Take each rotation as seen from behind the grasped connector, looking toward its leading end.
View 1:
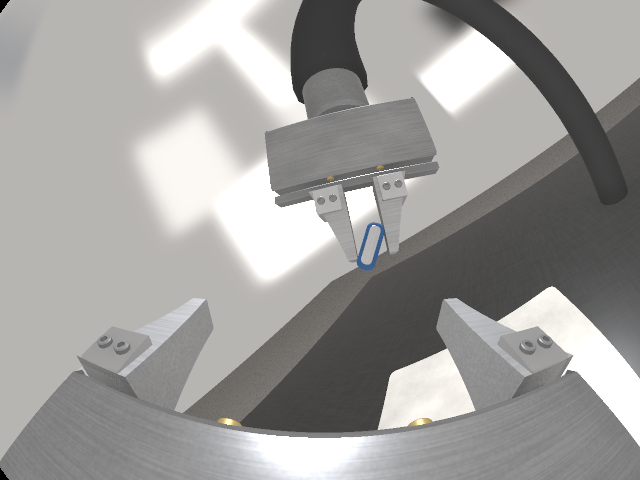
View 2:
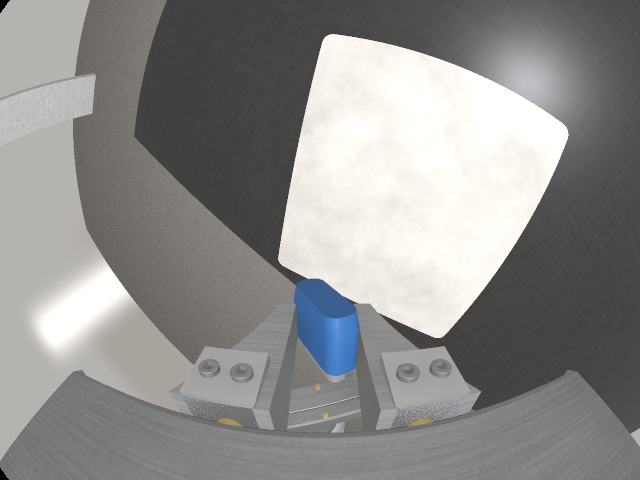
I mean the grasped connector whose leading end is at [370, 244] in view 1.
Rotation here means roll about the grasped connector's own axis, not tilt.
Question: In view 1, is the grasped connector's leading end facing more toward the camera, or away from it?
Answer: Toward
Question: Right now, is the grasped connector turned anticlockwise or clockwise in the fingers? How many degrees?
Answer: Anticlockwise, 28 deg
